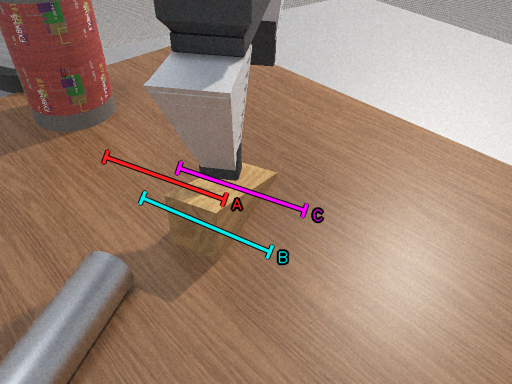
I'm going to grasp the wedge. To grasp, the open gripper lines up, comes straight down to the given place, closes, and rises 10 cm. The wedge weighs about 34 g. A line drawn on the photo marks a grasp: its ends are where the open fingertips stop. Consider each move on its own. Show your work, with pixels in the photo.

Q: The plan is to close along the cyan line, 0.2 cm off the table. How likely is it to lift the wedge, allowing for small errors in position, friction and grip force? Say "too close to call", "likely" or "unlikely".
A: Open fingertips: [142, 197] and [269, 251]
Way in: clear.
The fingers overlap it by 3.0 cm from their tips.
Width at the pads: 3.1 cm
Once gripped, the pads press on it head-on.
Weight: about 34 g
Center of mass: [219, 203], 1.2 cm horizontally from the middle of where it's gripped
The pads can hold that.
Answer: likely

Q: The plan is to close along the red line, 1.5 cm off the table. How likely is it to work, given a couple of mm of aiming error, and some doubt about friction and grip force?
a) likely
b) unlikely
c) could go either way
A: Open fingertips: [105, 157] and [224, 199]
Way in: a finger hits the wedge at [228, 194].
Answer: b
